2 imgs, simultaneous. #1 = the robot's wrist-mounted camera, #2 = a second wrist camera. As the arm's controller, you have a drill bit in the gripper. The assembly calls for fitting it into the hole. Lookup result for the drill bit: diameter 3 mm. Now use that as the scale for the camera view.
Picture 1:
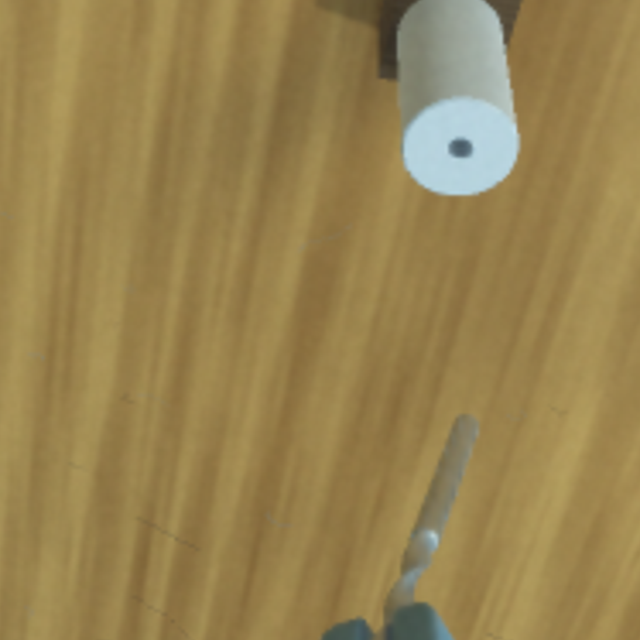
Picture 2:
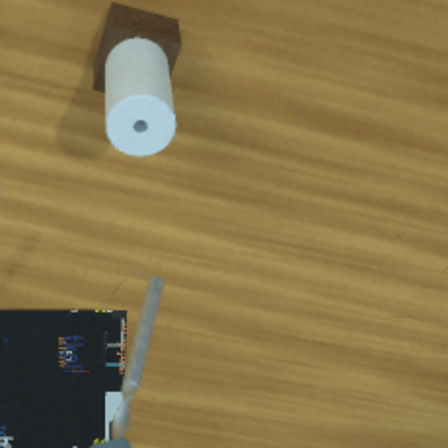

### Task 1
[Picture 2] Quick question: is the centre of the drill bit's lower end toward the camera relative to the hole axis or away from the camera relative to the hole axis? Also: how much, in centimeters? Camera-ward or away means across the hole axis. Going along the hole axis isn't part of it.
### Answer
away, 0.21 cm
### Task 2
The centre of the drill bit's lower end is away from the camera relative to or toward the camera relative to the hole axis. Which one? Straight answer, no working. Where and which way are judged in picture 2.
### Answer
away
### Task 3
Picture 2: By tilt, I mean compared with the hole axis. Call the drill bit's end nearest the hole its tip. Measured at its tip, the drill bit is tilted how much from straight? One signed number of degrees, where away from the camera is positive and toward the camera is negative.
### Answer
-13°
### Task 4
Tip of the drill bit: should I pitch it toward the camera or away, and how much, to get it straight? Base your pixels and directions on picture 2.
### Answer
Away, 13°
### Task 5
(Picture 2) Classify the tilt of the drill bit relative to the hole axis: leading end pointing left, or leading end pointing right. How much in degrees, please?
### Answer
right, 15 deg
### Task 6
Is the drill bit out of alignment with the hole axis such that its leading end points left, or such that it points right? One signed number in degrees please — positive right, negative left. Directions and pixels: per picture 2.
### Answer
15
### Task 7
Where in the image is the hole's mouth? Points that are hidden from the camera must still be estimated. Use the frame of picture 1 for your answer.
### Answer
[459, 149]
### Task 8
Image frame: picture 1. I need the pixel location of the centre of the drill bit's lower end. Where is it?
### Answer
[467, 423]
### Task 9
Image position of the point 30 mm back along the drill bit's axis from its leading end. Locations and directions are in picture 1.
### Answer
[409, 580]
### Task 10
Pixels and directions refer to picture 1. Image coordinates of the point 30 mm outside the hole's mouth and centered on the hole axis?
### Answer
[471, 280]
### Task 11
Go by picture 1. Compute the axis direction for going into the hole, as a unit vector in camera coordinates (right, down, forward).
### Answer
[0.01, -0.62, 0.79]
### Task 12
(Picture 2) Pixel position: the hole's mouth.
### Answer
[140, 127]
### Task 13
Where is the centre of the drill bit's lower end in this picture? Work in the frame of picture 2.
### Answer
[157, 279]
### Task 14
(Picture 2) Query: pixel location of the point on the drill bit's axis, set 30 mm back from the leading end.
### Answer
[122, 419]
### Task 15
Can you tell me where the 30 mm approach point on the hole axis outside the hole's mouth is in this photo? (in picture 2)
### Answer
[145, 197]
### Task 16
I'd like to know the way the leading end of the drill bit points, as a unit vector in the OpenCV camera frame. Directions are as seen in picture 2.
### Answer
[0.24, -0.77, 0.60]
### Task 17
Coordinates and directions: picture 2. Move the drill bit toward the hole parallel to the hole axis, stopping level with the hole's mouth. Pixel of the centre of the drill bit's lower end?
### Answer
[145, 134]
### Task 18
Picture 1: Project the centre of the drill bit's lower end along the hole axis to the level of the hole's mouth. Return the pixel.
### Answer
[446, 157]
